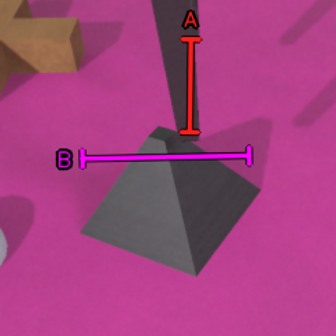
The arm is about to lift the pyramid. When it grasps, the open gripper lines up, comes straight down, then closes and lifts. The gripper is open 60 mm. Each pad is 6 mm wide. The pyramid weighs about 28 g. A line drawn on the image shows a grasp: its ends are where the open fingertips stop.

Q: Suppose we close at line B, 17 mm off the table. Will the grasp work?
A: No
